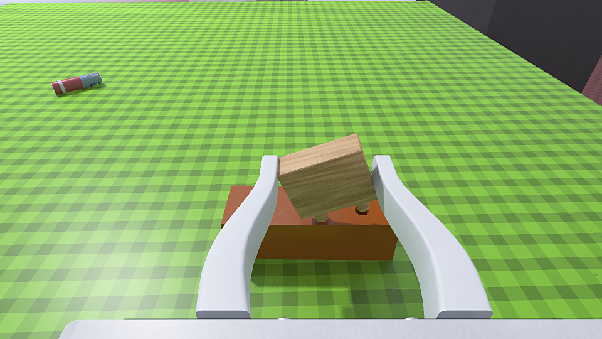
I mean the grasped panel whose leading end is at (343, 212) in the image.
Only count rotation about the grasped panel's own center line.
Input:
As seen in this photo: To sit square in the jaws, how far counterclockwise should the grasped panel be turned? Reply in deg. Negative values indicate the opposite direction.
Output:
-0.7
